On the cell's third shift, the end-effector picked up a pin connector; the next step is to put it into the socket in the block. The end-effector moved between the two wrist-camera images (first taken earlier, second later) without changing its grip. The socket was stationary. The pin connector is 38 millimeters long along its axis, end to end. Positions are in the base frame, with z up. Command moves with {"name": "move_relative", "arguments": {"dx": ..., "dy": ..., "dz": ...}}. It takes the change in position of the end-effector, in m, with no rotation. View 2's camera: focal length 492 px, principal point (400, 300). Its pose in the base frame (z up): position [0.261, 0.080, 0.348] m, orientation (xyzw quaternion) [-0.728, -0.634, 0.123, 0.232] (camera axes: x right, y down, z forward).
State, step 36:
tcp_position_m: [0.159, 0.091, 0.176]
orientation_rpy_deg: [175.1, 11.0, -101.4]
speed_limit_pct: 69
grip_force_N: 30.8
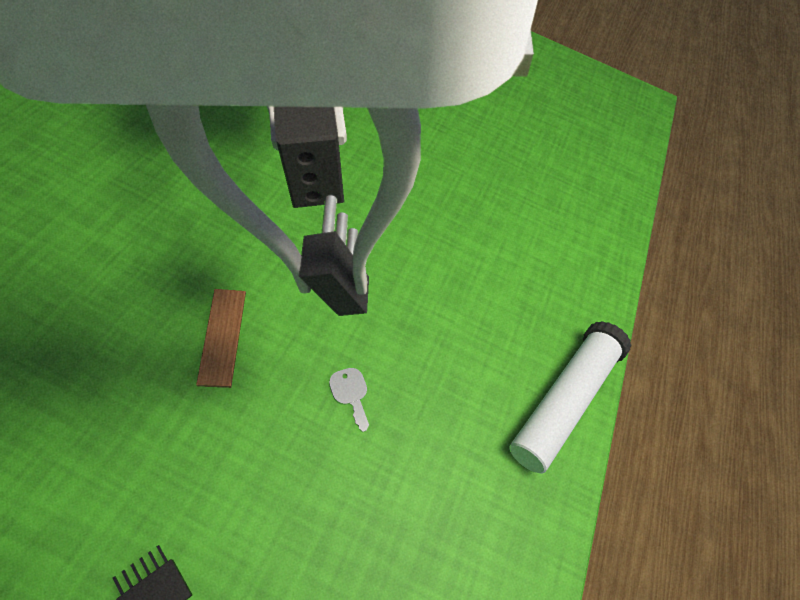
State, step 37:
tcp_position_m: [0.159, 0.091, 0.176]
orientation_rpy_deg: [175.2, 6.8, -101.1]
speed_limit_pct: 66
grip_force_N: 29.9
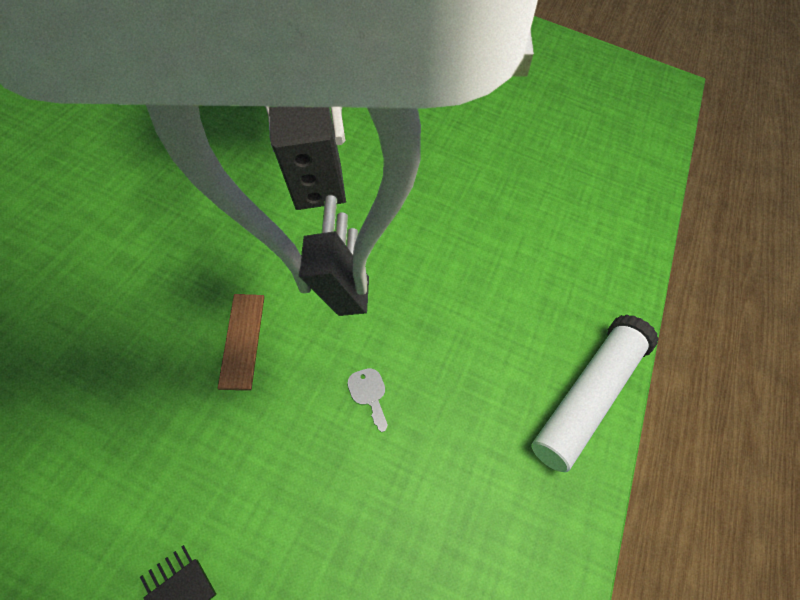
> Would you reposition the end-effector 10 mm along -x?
{"name": "move_relative", "arguments": {"dx": -0.010, "dy": 0.000, "dz": 0.000}}
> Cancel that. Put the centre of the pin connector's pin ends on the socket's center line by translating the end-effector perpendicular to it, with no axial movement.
{"name": "move_relative", "arguments": {"dx": 0.000, "dy": -0.013, "dz": 0.006}}
